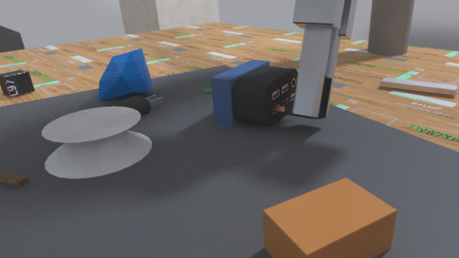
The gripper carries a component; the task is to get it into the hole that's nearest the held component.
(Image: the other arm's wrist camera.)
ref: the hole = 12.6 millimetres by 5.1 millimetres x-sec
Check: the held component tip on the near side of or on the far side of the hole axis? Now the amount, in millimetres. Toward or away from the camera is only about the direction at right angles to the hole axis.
1 mm to the near side

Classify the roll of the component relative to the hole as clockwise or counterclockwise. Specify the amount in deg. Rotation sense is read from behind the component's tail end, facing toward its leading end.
Hard to tell from this view: probably between 50° clockwise and 14° clockwise. I'd look again from closer, or from another side.

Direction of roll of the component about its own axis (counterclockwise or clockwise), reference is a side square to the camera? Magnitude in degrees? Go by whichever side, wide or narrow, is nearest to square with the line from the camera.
Hard to tell from this view: probably between 21° clockwise and 15° counterclockwise. I'd look again from closer, or from another side.

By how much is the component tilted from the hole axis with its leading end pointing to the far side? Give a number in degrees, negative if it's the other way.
0

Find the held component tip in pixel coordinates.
(276, 107)

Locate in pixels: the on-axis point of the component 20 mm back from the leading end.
(296, 111)

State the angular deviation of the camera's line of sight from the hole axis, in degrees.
65

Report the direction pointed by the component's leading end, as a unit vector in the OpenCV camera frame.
[-0.88, -0.18, 0.44]

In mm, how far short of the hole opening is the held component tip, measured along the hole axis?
0 mm

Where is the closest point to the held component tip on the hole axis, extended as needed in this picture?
(276, 109)

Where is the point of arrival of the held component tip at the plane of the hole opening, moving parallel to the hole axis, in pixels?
(275, 107)

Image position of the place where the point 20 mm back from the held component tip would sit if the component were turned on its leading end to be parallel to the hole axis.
(296, 111)
